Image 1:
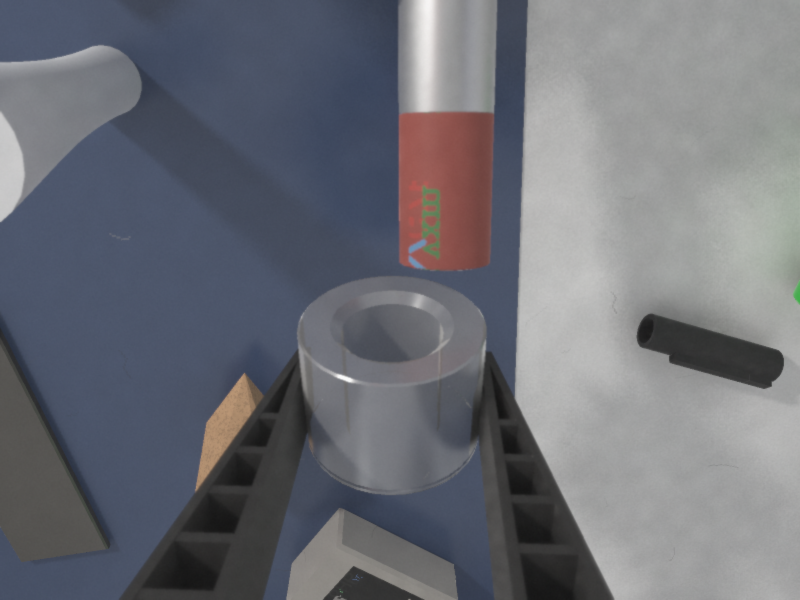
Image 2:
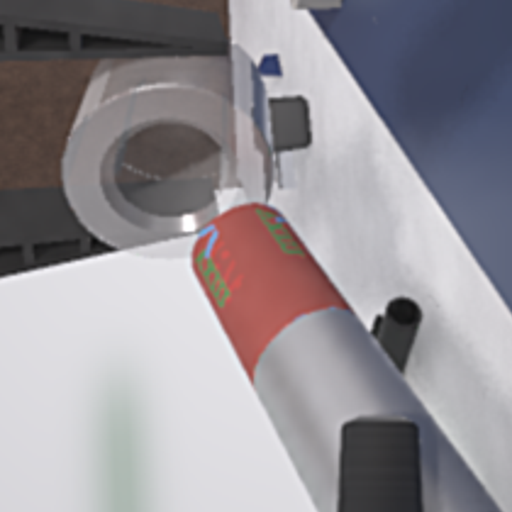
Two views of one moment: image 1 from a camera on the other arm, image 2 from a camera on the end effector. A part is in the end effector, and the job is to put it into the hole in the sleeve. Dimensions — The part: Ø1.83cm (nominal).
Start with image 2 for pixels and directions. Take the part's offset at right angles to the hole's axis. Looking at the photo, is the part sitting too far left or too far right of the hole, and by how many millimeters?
Too far right, 12.7 mm
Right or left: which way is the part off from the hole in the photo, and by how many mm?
Right, 12.7 mm
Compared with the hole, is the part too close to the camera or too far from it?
Too far
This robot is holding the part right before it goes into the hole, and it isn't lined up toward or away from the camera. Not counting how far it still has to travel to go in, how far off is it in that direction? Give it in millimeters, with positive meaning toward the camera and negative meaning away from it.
-9.9 mm
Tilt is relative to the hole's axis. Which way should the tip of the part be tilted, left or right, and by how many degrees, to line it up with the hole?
Right, 20 degrees
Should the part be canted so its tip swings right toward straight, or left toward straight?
Right
